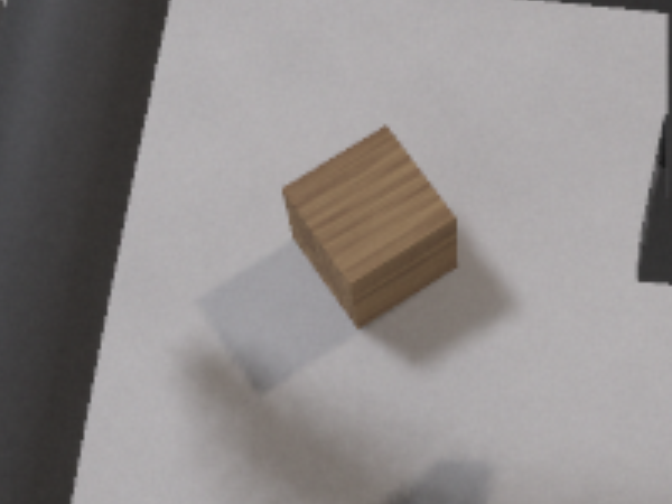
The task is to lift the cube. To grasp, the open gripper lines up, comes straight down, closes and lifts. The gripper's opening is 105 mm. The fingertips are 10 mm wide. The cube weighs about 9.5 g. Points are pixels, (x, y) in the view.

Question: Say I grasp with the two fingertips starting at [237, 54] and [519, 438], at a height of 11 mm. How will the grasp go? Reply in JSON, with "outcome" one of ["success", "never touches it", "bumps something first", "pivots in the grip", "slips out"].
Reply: {"outcome": "success"}
